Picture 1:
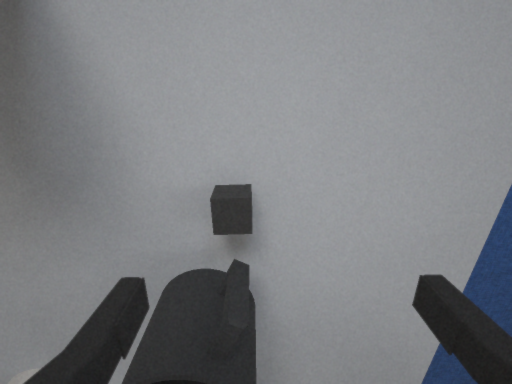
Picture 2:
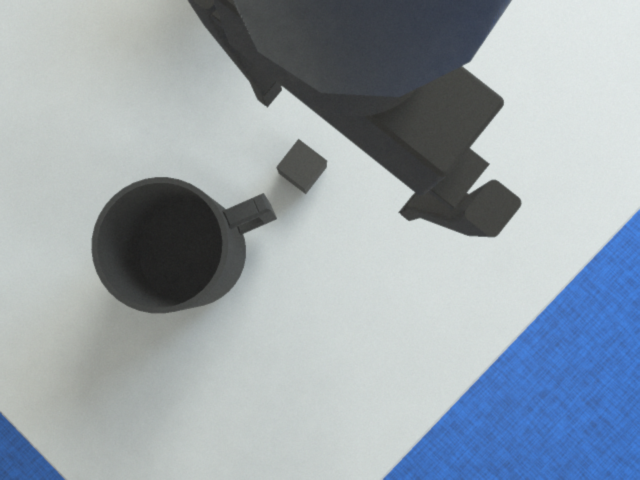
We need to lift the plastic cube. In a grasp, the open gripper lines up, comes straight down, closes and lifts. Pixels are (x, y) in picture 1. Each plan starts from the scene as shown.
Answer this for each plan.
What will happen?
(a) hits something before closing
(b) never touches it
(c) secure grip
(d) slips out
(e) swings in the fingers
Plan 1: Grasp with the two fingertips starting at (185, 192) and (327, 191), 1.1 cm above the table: c
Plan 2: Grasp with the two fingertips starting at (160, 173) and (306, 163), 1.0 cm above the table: b
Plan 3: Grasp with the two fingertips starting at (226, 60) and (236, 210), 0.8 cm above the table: a
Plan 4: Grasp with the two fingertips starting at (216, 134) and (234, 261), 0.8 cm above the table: a
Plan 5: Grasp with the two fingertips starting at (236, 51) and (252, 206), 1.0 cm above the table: a
